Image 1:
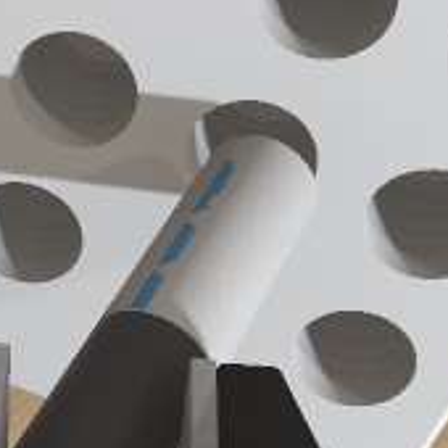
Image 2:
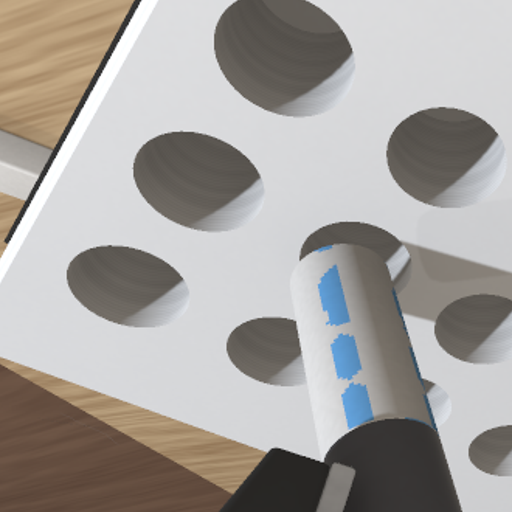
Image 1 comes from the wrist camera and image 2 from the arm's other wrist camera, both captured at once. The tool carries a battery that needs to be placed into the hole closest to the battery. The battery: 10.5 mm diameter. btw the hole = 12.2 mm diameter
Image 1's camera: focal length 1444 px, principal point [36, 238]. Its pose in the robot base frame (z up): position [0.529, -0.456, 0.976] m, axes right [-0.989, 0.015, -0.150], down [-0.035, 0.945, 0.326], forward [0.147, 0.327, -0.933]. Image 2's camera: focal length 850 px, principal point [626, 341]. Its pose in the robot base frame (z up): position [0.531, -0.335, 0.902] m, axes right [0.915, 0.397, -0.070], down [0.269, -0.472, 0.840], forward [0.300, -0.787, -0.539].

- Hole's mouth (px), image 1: [251, 157]
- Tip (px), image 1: [263, 180]
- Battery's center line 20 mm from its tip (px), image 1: [178, 318]
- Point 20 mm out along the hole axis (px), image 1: [223, 282]
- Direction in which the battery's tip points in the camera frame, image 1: [0.45, -0.59, 0.67]
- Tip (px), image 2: [340, 280]
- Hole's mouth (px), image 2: [356, 264]
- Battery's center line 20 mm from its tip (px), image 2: [372, 413]
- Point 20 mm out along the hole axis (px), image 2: [336, 398]
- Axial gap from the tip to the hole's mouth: 3.4 mm
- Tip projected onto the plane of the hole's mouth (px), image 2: [343, 260]
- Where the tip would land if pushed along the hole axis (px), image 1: [267, 161]

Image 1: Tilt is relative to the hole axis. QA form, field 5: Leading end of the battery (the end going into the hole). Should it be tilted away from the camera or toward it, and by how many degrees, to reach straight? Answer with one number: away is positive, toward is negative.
7°

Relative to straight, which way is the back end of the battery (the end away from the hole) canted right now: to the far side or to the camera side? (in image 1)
Far side

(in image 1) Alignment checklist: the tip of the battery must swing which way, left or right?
left

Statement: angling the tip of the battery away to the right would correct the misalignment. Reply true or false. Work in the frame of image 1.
false

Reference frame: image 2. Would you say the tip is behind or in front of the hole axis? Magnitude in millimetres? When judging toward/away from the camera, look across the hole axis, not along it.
0.4 mm in front
